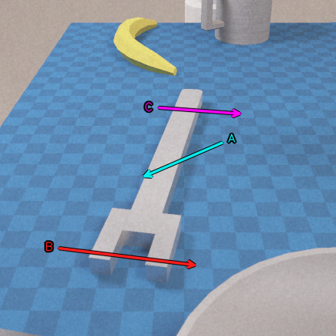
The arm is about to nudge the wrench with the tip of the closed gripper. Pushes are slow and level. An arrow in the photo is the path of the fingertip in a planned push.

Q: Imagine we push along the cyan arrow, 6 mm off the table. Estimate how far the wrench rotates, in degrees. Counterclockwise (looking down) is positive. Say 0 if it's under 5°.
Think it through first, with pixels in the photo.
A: The push goes from (221, 142) to (144, 176).
In the photo, it goes mostly left.
The center of mass is at (166, 166).
The push's line passes through the center of mass.
Pushing left, through the center of mass, slides it with almost no turn.
Answer: 0
